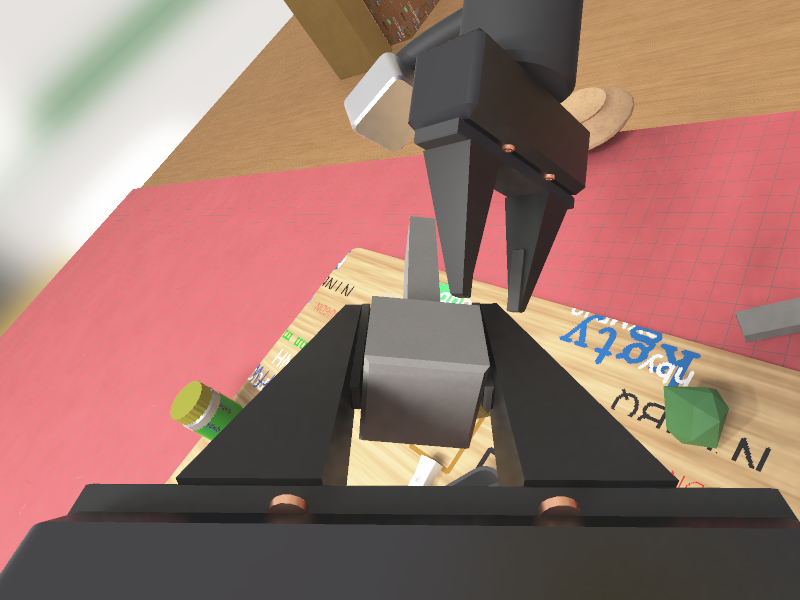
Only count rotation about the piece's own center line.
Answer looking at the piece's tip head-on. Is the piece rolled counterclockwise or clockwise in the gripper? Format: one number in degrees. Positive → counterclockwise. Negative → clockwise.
7

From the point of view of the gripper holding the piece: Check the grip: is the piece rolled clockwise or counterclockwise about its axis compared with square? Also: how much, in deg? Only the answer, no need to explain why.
clockwise, 7°

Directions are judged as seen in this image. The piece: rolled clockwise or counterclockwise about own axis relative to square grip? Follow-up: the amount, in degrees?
clockwise, 7°
